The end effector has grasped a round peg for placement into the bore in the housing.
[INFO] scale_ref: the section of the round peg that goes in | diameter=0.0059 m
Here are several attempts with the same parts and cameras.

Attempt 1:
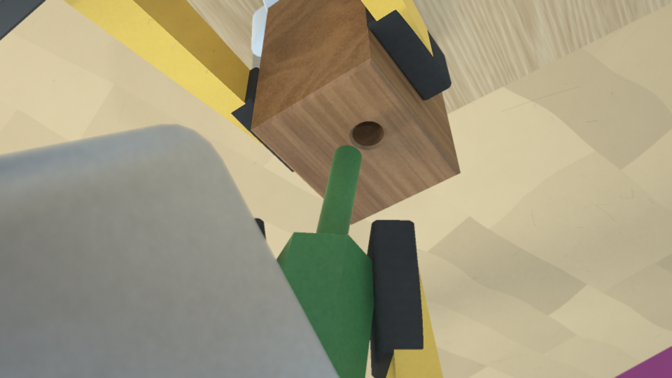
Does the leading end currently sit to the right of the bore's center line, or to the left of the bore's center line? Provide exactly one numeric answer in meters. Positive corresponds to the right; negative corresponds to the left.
-0.0044

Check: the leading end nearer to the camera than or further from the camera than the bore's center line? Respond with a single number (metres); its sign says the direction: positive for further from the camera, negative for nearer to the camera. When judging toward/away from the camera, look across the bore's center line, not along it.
0.0022

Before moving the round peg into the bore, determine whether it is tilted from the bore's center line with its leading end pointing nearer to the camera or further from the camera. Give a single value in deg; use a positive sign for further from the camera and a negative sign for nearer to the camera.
3
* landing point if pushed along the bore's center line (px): x=348, y=144

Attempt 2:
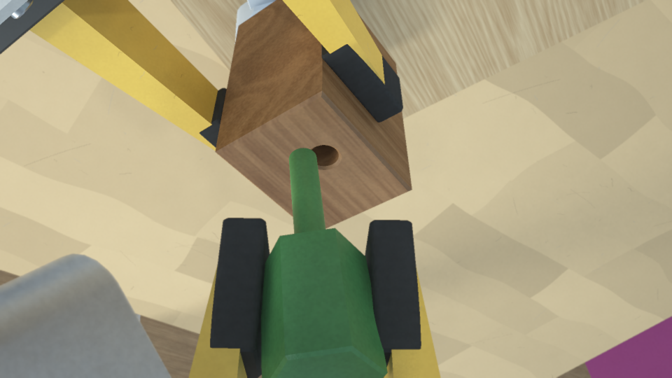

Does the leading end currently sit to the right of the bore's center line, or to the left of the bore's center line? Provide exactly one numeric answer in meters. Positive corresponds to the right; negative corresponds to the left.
-0.0048

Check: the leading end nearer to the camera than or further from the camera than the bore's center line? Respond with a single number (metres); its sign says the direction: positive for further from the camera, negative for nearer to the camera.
-0.0070

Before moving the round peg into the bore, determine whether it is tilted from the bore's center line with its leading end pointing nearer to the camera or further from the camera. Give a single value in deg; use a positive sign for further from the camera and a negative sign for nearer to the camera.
7
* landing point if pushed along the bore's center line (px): x=303, y=134

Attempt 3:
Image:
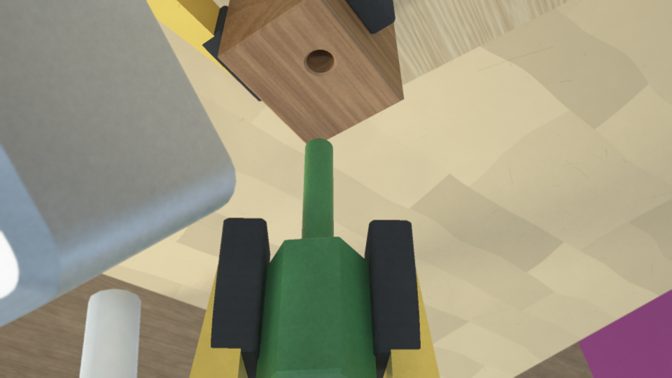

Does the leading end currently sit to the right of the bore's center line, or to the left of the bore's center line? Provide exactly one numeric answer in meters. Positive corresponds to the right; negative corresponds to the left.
0.0000

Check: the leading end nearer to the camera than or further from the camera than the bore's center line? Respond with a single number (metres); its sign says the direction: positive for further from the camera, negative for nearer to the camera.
0.0000

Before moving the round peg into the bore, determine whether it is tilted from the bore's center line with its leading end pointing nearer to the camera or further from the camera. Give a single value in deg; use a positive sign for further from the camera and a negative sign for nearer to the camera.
0
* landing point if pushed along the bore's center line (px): x=320, y=62

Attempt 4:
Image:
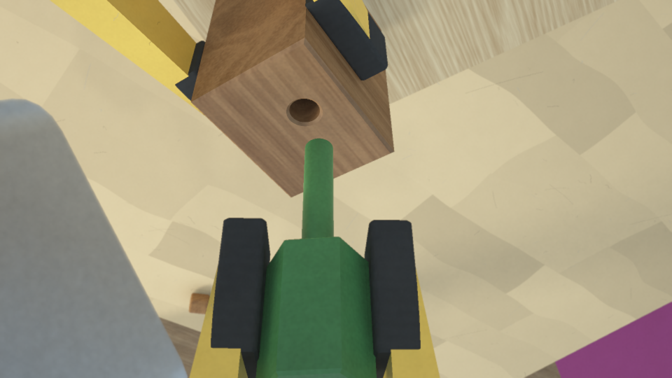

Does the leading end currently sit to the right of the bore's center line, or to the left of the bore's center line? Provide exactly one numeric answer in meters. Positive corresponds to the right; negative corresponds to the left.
0.0034

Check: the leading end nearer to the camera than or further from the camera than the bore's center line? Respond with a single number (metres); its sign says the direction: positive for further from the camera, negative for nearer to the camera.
0.0002

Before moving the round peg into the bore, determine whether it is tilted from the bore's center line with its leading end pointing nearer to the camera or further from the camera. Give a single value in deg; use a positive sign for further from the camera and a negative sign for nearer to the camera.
0
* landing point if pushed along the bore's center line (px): x=319, y=113

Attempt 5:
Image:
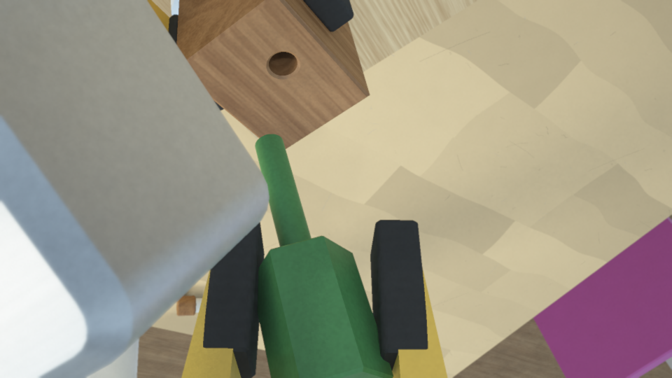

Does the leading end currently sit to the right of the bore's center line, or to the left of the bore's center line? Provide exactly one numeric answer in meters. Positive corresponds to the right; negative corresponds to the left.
-0.0054

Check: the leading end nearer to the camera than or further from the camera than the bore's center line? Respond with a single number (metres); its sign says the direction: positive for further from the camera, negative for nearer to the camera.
-0.0004

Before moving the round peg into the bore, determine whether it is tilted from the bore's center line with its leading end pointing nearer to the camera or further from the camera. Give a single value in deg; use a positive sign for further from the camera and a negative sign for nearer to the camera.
-5
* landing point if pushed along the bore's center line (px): x=260, y=66
